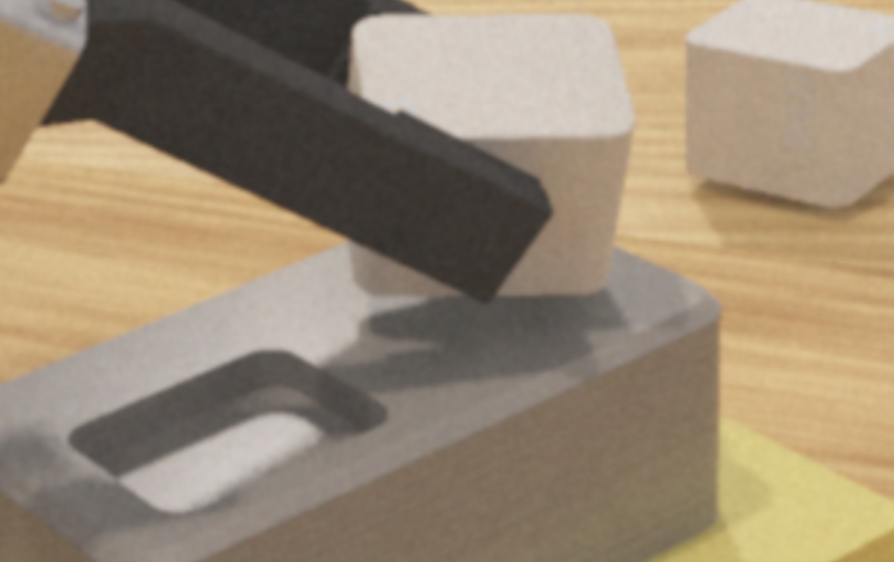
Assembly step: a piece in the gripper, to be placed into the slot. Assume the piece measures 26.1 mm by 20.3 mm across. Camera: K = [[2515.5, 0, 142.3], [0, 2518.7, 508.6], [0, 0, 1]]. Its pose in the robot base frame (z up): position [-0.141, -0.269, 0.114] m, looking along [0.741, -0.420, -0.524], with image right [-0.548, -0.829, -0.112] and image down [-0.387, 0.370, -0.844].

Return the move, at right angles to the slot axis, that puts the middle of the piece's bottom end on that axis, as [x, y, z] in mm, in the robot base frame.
[-5.2, 35.6, 0.0]

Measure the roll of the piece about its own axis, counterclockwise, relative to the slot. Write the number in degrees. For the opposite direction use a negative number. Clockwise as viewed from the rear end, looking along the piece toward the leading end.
-33

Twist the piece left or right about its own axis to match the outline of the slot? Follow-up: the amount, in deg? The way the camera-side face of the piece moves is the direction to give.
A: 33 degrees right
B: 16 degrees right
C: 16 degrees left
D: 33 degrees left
A

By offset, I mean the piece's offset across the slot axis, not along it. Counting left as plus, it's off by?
-26.0 mm

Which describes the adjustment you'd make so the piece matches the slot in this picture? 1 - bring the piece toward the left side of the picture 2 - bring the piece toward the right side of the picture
1

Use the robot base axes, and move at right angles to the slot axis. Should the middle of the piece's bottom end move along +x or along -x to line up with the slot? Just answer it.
-x

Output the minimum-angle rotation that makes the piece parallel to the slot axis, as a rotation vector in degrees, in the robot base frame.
[2, 15, 0]

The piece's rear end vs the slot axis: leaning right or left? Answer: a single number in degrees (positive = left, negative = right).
-7

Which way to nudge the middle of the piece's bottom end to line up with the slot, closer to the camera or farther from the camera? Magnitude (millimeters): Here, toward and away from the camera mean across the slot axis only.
24.9 mm closer

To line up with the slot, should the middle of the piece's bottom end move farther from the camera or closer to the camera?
Closer

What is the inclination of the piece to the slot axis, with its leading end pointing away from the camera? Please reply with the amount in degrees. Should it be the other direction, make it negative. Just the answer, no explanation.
14

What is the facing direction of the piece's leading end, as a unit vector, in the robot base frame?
[0.26, -0.04, -0.96]

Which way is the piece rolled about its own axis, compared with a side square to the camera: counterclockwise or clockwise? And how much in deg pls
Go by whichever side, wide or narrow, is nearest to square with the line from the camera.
11 degrees counterclockwise

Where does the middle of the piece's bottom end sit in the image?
(471, 233)

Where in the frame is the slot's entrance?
(227, 425)

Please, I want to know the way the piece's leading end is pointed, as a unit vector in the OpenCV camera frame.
[-0.01, 0.70, 0.71]

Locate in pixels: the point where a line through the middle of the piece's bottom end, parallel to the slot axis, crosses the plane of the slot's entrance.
(474, 287)

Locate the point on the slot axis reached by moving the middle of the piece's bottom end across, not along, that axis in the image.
(221, 369)
